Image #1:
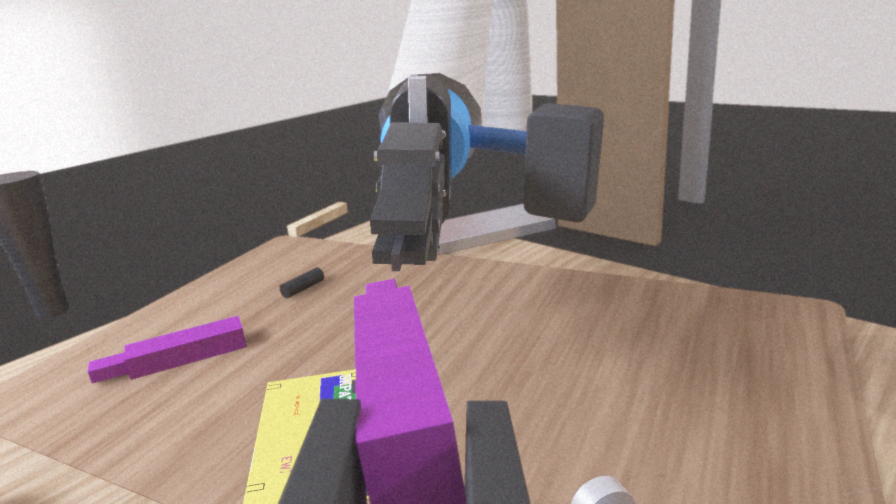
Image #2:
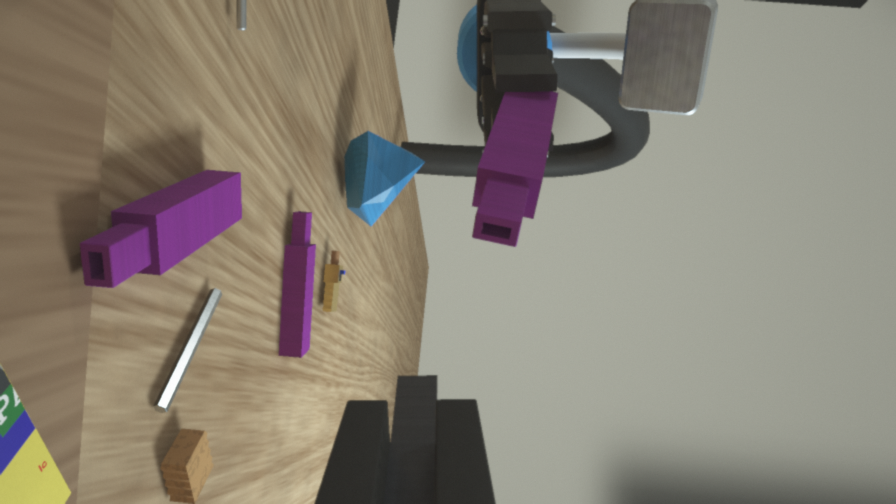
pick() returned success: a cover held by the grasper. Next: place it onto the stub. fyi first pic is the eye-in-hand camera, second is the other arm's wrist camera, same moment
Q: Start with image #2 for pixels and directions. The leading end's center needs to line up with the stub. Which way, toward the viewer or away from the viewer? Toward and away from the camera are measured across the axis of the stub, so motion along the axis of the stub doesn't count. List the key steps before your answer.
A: Image #2: leading end at [496, 230], stub at [417, 382]
Image #1: leading end at [384, 302], stub at [395, 262]
Let g be the gap along the axis, d the offset away from image #2's camera, and s the offset to the right in image #2
s ≈ 19.6 mm
In image #2 it looks 41.2 mm out along the axis: 0.6 g - 0.79 d + 0.11 s = 41.2
In image #1 it looks -0.2 mm across the axis (right is positive): -0.98 d - 0.21 s = -0.2
Solving: g = 59.8 mm, d = -4.0 mm
=> away
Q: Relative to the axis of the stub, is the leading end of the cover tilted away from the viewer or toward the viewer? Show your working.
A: Leading end at [496, 230]
50 mm back along its center line: [518, 147]
If it were straight, that would be at [484, 174]
The difference has a component of 26.4 px toward the viewer
At about 2.83 px/mm, that's 26.4 / 2.83 = 9.3 mm
Its rear end leans asin(9.3 / 50) = 11° that way, so its leading end points away from the viewer
=> away
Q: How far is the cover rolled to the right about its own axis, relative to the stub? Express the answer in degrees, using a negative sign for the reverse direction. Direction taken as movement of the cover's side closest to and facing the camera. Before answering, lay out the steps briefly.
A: Across its leading end, its midline runs from [473, 226] to [518, 235]
Matched to the stub, that would run from [473, 228] to [519, 233]
So it's rolled about 8° to the right
=> +8
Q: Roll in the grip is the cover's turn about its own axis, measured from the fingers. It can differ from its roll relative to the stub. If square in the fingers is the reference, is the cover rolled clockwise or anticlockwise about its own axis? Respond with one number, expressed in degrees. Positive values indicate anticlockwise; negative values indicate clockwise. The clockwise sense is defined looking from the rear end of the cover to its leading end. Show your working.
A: Across its leading end, its midline runs from [473, 226] to [518, 235]
Square in the fingers, that would run from [473, 229] to [519, 232]
So it's rolled about 9° anticlockwise
=> +9
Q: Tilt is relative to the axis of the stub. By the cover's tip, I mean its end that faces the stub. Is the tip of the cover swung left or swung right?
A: It's swung left.
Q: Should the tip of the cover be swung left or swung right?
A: It should be swung right.
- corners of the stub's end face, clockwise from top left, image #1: [390, 254], [399, 254], [400, 271], [391, 271]
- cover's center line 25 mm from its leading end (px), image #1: [389, 334]
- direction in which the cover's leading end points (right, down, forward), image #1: [-0.15, -0.22, 0.96]
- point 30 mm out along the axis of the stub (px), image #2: [422, 302]
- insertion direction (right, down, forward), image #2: [0.00, 0.41, -0.91]
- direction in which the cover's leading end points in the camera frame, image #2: [-0.22, 0.57, -0.79]
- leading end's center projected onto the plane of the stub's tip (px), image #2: [522, 358]
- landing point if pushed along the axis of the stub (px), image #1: [407, 216]
